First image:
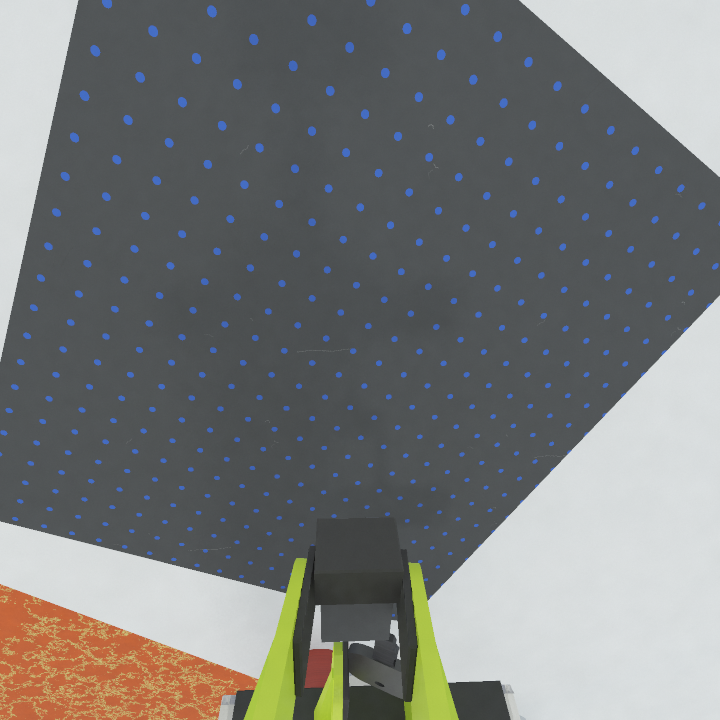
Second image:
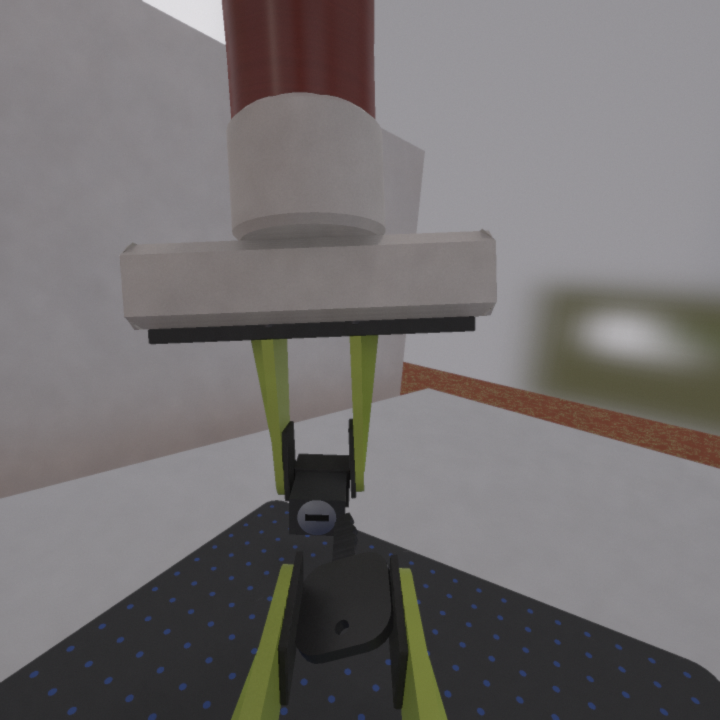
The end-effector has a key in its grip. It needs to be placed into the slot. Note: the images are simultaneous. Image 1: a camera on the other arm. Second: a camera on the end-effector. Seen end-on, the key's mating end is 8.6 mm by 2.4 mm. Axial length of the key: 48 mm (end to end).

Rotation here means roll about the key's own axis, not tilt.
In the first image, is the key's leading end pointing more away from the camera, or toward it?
toward
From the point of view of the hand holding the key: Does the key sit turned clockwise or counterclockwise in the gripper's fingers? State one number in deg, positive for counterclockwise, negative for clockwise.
22.3
